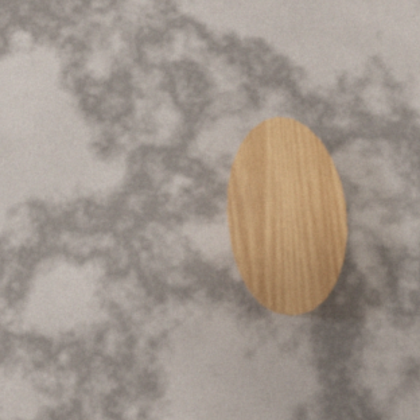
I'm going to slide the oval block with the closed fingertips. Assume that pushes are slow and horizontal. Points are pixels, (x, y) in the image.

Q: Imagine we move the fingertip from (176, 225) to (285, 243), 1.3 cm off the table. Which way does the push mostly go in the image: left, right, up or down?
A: right

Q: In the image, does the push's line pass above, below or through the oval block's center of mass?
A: Below it

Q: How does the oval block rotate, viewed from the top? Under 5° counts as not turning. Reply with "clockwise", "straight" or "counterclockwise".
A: counterclockwise
